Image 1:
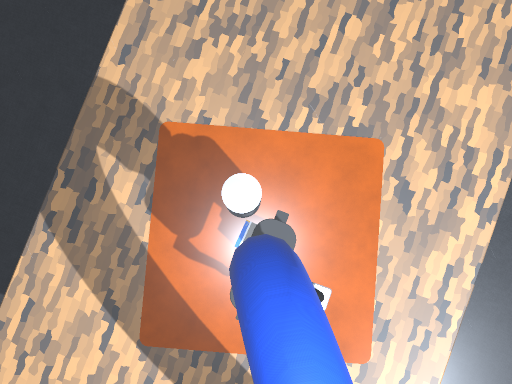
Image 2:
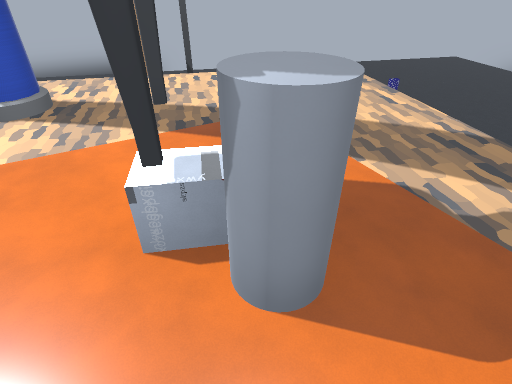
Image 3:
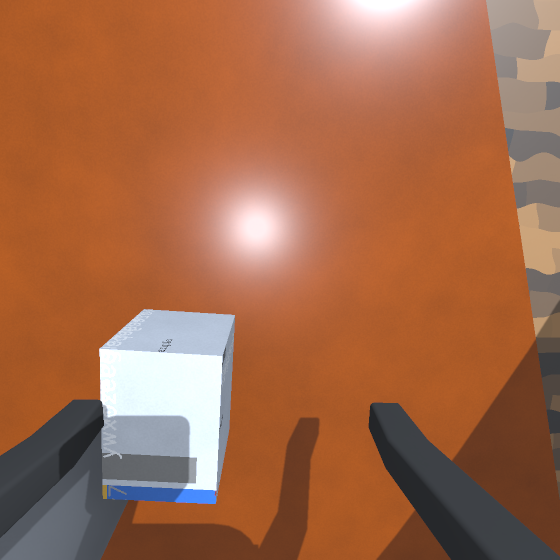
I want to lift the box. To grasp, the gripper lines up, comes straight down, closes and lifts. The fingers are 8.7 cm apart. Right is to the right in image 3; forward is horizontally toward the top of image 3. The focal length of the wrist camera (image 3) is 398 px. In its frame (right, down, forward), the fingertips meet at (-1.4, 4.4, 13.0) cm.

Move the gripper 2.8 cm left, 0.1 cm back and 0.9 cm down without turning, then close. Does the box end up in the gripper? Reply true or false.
false

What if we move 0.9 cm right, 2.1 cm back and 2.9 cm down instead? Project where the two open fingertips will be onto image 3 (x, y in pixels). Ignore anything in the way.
(159, 423) and (372, 425)

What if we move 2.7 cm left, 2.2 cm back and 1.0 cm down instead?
(44, 455) and (286, 457)
